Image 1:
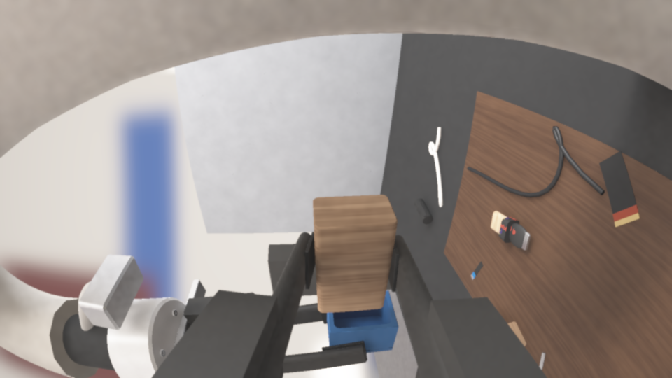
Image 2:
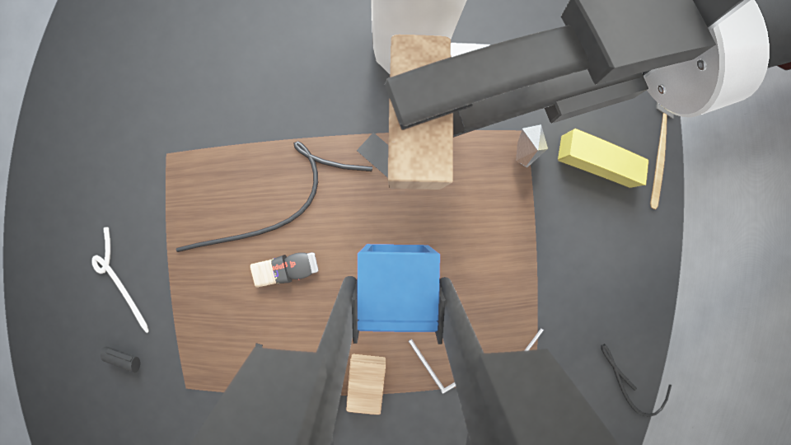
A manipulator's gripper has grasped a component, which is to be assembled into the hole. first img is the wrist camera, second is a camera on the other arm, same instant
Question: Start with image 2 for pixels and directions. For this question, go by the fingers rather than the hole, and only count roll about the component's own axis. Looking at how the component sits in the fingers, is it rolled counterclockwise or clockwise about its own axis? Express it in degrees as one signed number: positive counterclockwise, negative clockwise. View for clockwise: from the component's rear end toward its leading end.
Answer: 7.6
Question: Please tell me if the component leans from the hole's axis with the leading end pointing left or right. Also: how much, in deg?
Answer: 0.0°
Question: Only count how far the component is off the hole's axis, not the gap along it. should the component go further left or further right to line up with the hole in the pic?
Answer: further left
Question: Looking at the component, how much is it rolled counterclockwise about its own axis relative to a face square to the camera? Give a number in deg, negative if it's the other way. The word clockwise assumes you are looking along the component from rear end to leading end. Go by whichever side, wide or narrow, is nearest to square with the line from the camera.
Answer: 3.8
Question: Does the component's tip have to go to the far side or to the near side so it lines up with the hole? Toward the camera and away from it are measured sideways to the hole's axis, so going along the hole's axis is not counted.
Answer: Far side
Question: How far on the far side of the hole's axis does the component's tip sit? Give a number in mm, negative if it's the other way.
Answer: -8.4
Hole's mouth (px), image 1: x=361, y=310
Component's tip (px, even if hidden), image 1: x=349, y=294
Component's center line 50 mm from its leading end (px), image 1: x=353, y=215
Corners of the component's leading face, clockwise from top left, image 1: x=317, y=281, x=375, y=278, x=383, y=308, x=319, y=313
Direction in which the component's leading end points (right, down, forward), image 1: [-0.01, 0.87, 0.50]
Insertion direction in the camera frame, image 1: [-0.01, 0.87, 0.50]
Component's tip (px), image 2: x=417, y=185
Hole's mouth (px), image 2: x=398, y=248
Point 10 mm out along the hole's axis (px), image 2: x=398, y=222
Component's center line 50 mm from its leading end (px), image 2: x=418, y=59
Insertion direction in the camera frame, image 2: [-0.02, 1.00, 0.00]
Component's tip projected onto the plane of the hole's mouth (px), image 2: x=416, y=250
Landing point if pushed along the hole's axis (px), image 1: x=347, y=321
